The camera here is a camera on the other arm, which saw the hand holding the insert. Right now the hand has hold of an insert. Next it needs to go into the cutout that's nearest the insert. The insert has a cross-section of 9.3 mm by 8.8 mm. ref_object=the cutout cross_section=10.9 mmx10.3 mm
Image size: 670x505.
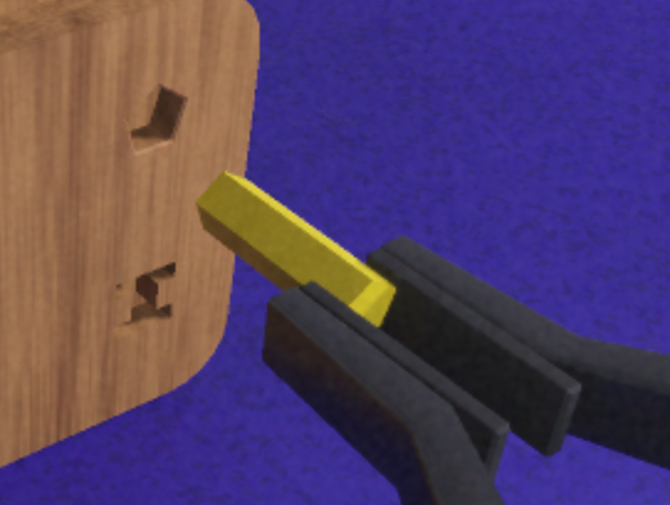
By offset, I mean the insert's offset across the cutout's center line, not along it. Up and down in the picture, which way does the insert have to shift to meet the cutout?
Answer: Up
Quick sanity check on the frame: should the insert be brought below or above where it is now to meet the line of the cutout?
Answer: Above
